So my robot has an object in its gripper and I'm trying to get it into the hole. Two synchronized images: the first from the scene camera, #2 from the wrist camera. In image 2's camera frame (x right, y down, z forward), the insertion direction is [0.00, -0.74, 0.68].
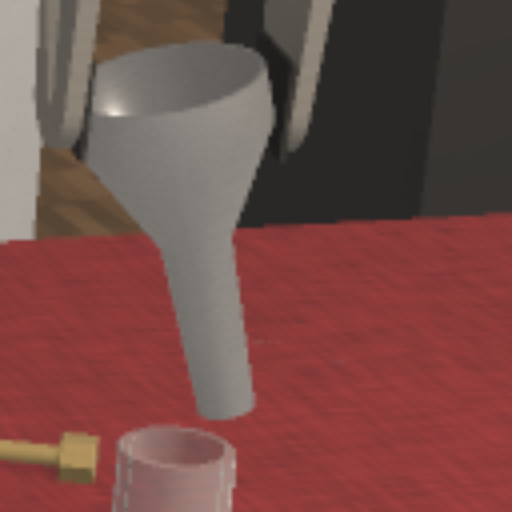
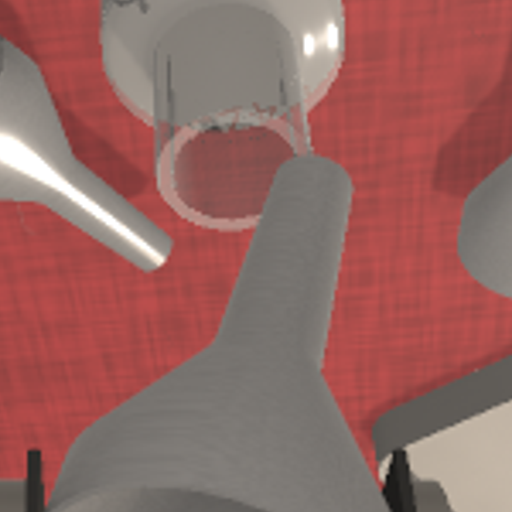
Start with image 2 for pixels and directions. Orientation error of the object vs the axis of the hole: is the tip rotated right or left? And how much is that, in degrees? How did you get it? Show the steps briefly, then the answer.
Tip at [313, 186]
50 mm back along its center line: [233, 482]
If it were straight, that would be at [360, 499]
The difference has a component of 124.2 px left
At about 9.49 px/mm, that's 124.2 / 9.49 = 13.1 mm
Its back end leans asin(13.1 / 50) = 15° that way, so its tip points right
=> 15° right
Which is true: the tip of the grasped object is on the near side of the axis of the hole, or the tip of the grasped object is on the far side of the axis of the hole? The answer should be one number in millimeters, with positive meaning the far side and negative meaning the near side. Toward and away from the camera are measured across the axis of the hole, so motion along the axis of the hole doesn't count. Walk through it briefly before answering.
Image 2: tip at [313, 186], hole at [234, 172]
Image 1: tip at [226, 407], hole at [177, 447]
Let g be the gap along the axis, d the offset away from image 2's camera, and s the offset to the right in image 2
s ≈ 10.1 mm
In image 2 it looks 2.8 mm out along the axis: 0.65 g + 0.76 d - 0.03 s = 2.8
In image 1 it looks 8.2 mm out along the axis: 0.93 g - 0.32 d + 0.18 s = 8.2
Solving: g = 6.4 mm, d = -1.4 mm
=> -1.4
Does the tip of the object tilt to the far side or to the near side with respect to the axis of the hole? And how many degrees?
3° to the far side
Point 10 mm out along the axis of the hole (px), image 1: [182, 396]
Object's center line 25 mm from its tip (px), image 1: [203, 283]
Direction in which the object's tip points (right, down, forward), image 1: [0.12, 0.89, 0.43]
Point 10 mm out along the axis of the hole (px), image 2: [239, 222]
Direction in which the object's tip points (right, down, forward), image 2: [0.27, -0.70, 0.66]
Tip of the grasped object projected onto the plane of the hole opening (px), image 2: [308, 154]
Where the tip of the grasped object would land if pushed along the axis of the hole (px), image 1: [223, 439]
